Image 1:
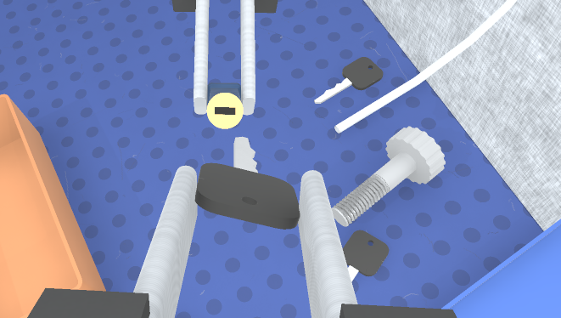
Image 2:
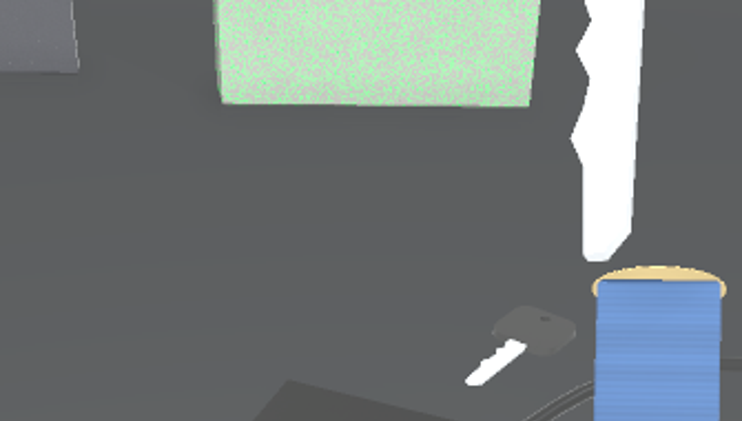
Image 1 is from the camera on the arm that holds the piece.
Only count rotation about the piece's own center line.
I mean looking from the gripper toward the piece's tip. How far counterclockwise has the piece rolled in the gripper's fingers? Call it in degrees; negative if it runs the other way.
-13
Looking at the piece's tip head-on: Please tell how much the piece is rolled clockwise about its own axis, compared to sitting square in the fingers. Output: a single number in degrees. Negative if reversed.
-13
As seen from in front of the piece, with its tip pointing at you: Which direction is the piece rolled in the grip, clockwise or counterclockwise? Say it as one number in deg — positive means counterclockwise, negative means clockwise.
13
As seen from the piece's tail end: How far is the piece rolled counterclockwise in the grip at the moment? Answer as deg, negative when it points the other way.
-13
